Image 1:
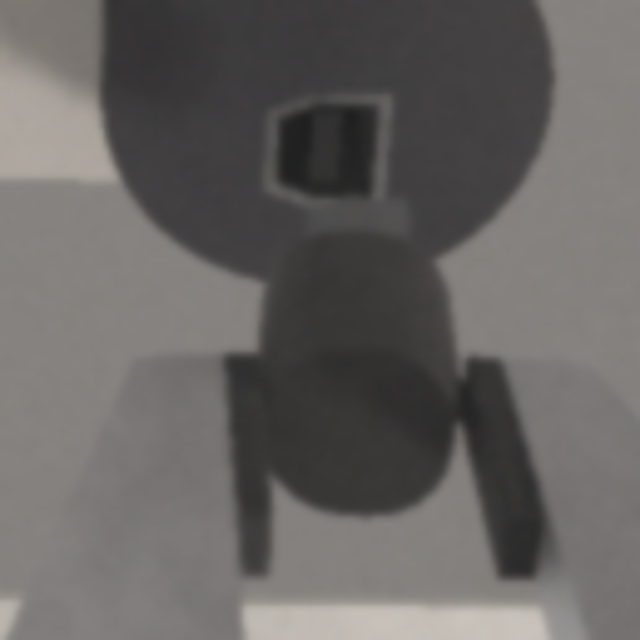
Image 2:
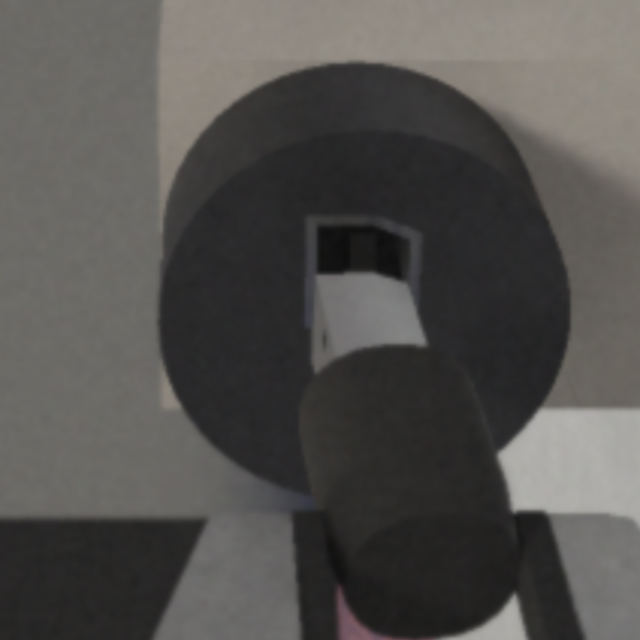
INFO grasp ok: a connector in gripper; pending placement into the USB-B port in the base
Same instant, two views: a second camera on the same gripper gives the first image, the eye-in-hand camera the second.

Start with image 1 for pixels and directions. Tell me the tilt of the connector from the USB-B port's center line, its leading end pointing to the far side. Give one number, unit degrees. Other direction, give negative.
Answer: +10.6
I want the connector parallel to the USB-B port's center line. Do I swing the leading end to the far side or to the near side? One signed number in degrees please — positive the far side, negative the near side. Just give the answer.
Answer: -10.6
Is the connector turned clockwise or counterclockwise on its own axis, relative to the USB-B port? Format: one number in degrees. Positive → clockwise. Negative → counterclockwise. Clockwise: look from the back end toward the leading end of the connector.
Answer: 0.0
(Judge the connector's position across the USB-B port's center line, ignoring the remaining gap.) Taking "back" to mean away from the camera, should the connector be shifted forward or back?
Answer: forward
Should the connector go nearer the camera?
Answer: Yes
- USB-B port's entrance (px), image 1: (326, 151)
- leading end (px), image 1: (354, 246)
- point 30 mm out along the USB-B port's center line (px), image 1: (364, 376)
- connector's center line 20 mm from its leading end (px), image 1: (356, 362)
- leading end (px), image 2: (358, 313)
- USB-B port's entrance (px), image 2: (363, 271)
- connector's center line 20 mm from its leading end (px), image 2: (405, 479)
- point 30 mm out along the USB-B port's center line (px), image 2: (394, 452)
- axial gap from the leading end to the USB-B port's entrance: 11.2 mm
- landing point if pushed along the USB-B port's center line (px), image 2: (349, 253)
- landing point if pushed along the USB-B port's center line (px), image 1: (340, 170)
